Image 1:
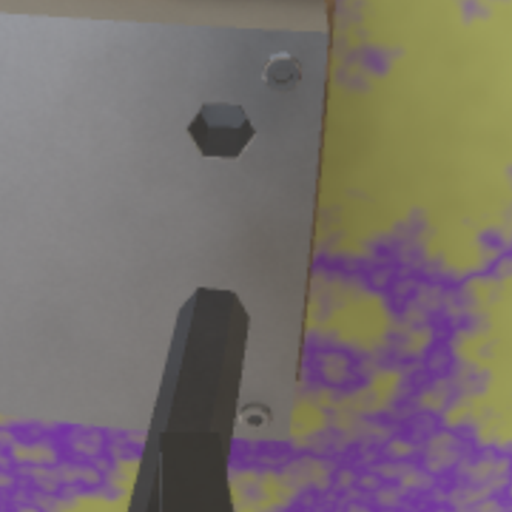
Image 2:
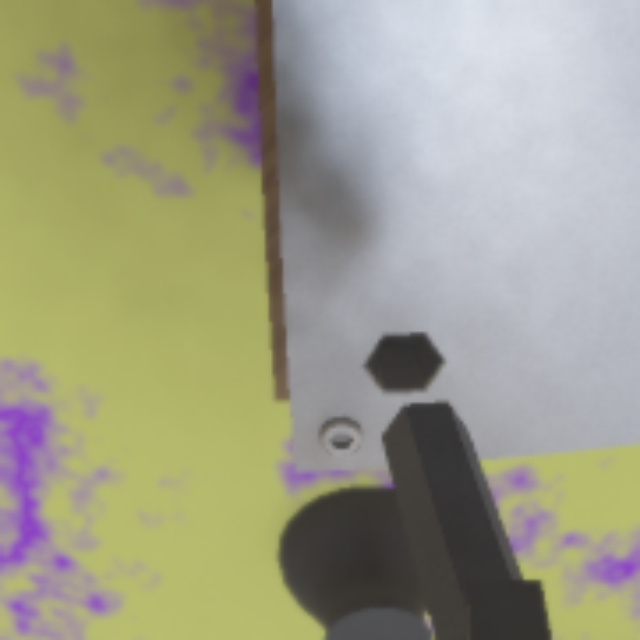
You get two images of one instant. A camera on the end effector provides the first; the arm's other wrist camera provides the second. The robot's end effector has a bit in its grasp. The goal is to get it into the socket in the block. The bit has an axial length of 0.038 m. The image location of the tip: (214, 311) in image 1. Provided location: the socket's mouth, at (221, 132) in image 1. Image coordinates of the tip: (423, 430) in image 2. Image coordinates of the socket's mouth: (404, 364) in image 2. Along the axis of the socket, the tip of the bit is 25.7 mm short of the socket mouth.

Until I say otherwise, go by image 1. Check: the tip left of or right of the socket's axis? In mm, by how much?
Right, 1.8 mm

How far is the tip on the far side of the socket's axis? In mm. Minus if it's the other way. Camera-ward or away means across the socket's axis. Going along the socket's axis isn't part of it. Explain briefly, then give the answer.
Image 1: tip at (214, 311), socket at (221, 132)
Image 2: tip at (423, 430), socket at (404, 364)
Let g be the gap along the axis, d the offset away from image 1's camera, and s the offset to the right in image 1
s ≈ 1.8 mm
In image 1 it looks 20.2 mm out along the axis: 0.45 g + 0.9 d - 0.01 s = 20.2
In image 2 it looks 6.3 mm out along the axis: 0.56 g - 0.81 d - 0.18 s = 6.3
Solving: g = 25.7 mm, d = 9.6 mm
=> +9.6

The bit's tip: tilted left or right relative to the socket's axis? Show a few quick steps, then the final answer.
Tip at (214, 311)
10 mm back along its center line: (203, 366)
If it were straight, that would be at (208, 367)
The difference has a component of 4.7 px left
At about 9.75 px/mm, that's 4.7 / 9.75 = 0.5 mm
Its tail end leans asin(0.5 / 10) = 3° that way, so its tip points right
=> Right

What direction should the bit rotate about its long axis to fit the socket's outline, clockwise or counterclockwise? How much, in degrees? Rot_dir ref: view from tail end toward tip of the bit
Counterclockwise, 2 degrees

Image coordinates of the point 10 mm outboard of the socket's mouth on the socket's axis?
(216, 168)

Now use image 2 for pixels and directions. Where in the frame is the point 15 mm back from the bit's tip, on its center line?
(458, 538)

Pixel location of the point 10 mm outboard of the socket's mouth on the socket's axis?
(415, 416)

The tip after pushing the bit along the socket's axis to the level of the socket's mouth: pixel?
(392, 289)

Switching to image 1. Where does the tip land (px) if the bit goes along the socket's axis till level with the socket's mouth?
(227, 198)
